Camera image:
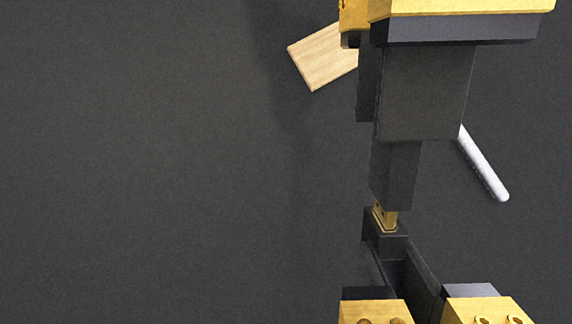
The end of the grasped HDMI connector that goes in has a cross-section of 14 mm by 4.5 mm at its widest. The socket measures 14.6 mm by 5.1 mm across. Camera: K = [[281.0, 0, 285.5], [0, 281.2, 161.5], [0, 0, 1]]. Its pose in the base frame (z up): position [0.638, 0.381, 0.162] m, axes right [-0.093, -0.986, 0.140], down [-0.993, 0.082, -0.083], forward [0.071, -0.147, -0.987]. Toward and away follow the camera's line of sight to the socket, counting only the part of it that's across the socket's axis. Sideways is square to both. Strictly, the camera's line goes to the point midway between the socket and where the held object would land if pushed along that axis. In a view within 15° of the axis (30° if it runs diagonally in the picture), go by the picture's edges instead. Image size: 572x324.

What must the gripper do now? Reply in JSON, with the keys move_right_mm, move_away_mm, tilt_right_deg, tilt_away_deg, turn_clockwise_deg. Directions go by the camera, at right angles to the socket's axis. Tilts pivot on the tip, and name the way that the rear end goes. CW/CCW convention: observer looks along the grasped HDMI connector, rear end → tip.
{"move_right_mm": 0.0, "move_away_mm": 0.0, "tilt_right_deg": 0, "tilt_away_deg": 0, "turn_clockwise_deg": 0}
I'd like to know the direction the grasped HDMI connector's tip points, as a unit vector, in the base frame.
[-0.90, 0.00, -0.43]
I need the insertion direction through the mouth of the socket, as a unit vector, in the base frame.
[-0.90, 0.00, -0.43]
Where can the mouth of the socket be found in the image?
(384,219)
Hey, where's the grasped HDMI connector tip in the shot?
(384,219)
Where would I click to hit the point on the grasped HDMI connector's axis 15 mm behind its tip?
(389,182)
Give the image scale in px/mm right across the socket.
2.9
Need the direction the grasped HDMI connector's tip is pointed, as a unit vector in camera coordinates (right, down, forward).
[0.02, 0.93, 0.37]
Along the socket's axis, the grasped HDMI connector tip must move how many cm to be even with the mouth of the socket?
0.0 cm
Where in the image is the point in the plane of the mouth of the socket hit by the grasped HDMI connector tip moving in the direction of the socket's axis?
(384,219)
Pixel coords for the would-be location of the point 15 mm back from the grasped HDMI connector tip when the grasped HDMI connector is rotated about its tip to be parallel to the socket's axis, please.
(389,182)
